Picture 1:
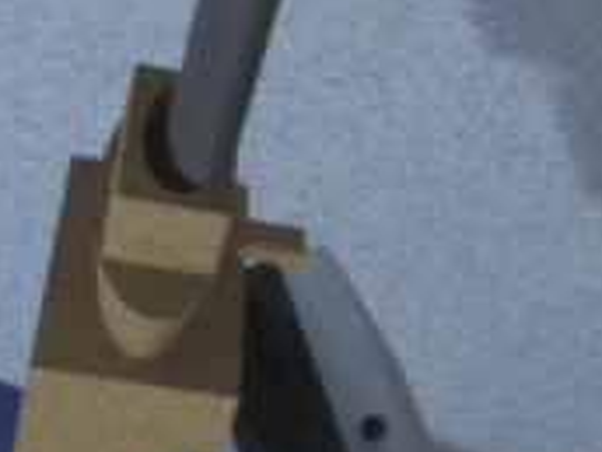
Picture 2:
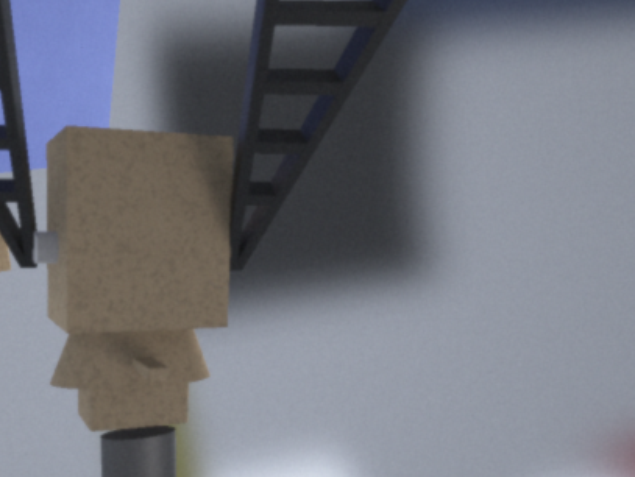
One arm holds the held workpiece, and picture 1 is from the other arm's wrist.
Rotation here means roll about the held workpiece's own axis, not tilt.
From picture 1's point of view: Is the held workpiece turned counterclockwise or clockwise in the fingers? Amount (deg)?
17.7° clockwise

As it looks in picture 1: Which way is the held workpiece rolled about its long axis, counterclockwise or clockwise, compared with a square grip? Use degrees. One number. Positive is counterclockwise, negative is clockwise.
-17.7
